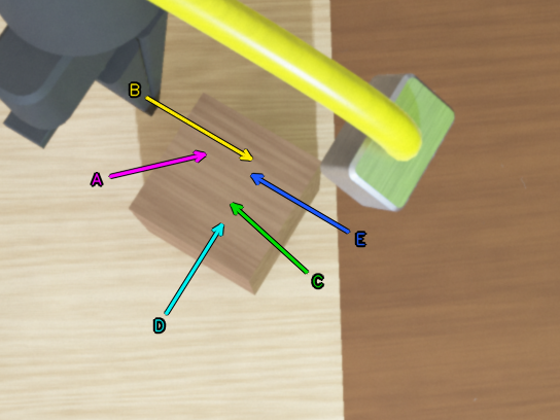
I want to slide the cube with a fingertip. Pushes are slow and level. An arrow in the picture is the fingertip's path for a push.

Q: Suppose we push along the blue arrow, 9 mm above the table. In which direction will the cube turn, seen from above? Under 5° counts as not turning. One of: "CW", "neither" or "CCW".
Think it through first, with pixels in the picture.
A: The push goes from (347, 231) to (252, 175).
In the picture, it goes mostly left.
The center of mass is at (230, 198). Projected to the push's height, it's at (233, 207).
The push's line passes above the center of mass.
Pushing left, above the center of mass, turns it counterclockwise.
Answer: CCW
